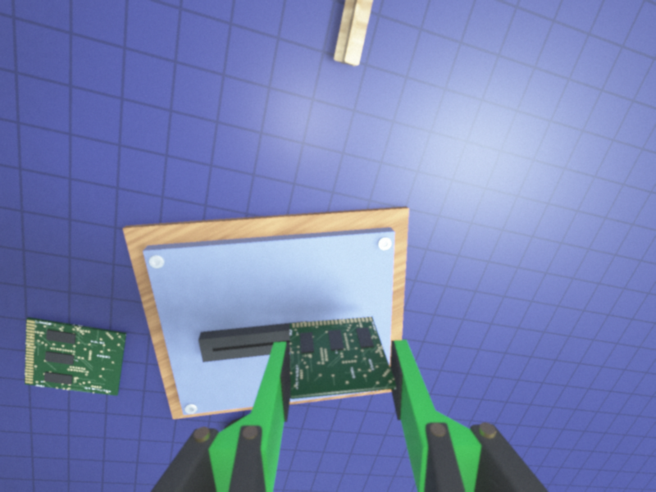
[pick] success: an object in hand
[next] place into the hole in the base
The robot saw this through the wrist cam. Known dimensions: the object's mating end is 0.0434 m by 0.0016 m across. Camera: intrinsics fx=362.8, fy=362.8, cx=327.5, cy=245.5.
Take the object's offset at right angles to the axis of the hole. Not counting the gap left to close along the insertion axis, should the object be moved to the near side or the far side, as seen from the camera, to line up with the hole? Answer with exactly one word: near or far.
far
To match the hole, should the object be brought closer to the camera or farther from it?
Farther
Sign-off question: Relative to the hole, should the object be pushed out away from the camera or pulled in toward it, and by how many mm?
Out away from the camera, 11.6 mm
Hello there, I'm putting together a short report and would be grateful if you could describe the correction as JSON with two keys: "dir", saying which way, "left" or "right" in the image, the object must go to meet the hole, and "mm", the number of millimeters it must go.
{"dir": "left", "mm": 40.4}
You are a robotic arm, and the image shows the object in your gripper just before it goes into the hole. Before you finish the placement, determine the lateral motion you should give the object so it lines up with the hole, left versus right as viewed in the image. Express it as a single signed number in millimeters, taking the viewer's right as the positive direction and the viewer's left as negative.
-40.4 mm
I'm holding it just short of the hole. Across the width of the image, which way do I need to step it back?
To the left.
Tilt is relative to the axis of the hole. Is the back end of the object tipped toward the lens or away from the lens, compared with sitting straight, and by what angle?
Away from the lens, 4°
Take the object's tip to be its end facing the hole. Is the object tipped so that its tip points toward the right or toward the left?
Its tip points toward the right.
